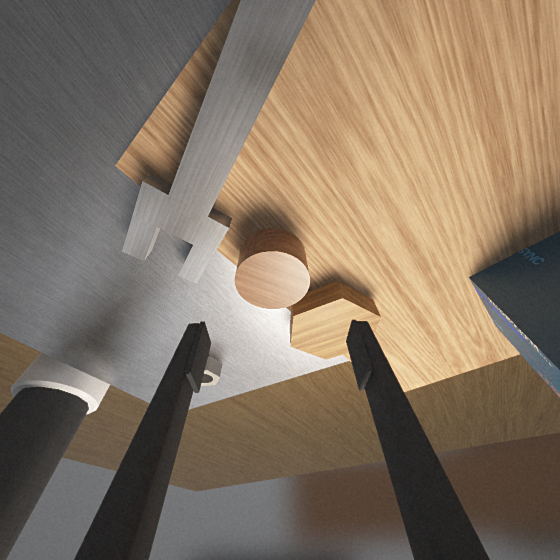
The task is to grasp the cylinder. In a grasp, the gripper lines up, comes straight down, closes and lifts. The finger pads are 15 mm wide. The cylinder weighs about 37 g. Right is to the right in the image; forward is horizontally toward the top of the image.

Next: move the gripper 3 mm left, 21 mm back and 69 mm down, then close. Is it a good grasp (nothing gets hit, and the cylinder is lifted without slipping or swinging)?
Yes.
